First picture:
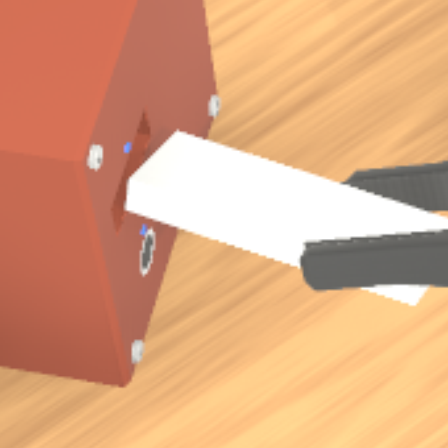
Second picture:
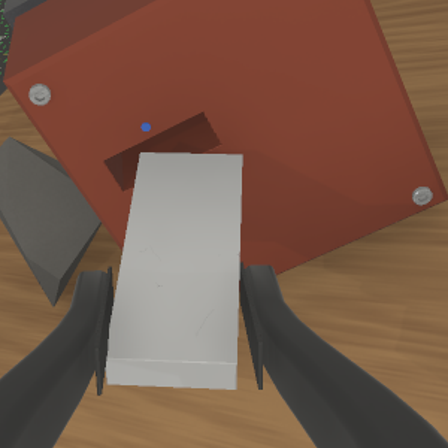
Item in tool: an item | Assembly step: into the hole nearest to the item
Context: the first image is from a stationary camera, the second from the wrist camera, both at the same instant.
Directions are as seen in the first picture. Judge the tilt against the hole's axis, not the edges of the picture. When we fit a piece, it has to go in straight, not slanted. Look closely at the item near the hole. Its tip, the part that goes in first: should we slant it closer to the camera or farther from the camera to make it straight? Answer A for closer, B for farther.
A
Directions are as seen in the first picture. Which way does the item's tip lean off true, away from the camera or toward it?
Away
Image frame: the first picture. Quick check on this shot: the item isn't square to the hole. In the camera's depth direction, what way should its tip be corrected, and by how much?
Toward the camera, 5°
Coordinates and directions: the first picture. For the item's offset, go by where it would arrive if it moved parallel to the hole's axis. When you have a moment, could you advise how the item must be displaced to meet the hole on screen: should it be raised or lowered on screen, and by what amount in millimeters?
Lowered, 1.0 mm
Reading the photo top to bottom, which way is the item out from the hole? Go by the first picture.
Toward the top
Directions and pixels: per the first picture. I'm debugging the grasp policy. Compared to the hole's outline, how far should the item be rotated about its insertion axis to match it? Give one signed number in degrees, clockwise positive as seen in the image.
-26°
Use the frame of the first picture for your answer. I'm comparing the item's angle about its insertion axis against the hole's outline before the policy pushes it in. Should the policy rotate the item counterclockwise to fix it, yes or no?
Yes.
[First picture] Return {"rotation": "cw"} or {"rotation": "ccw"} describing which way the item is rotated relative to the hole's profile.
{"rotation": "cw"}
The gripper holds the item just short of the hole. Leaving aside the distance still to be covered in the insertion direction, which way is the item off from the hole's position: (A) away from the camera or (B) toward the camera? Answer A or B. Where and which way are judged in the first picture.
A
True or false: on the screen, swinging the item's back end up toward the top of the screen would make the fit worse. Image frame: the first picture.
False
